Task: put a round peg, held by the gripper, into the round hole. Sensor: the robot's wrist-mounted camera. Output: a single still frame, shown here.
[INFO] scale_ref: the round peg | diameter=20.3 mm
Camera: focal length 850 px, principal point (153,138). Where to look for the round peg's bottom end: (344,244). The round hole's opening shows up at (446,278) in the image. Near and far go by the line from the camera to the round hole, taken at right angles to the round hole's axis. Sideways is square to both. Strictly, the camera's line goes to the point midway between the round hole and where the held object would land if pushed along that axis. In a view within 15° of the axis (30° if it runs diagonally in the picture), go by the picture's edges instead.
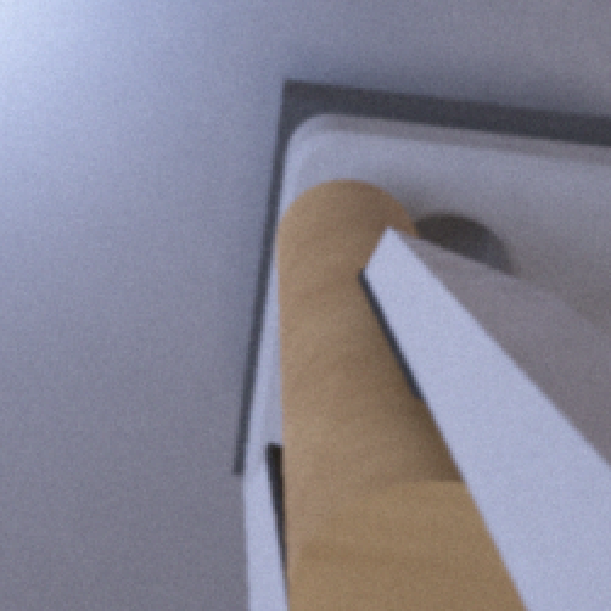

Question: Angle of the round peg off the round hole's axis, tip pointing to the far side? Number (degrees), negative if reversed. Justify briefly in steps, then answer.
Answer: If it were straight, the round peg would be seen about 18° from end-on
It's seen about 21° from end-on
Its tail end leans 21 - 18 = 3° to the far side, so its tip points to the near side
Final answer: -3
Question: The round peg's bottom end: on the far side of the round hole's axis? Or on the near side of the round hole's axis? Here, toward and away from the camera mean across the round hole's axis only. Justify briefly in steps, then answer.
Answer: Tip at (344,244), round hole at (446,278)
Gap along the axis ≈ 9.9 mm
Pushed straight in, it lands at (340,225)
Its miss has a component of 83.0 px to the near side
Scale that way ≈ 6.07 px/mm
Offset = 83.0 / 6.07 = 13.7 mm
Final answer: near side
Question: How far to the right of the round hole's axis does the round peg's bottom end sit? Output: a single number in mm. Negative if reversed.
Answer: -12.5
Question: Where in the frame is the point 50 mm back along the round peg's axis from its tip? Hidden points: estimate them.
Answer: (393,437)
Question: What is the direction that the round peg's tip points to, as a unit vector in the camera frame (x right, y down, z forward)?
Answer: [0.13, -0.24, 0.96]
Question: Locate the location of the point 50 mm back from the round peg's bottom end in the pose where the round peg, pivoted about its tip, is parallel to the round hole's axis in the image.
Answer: (378,409)
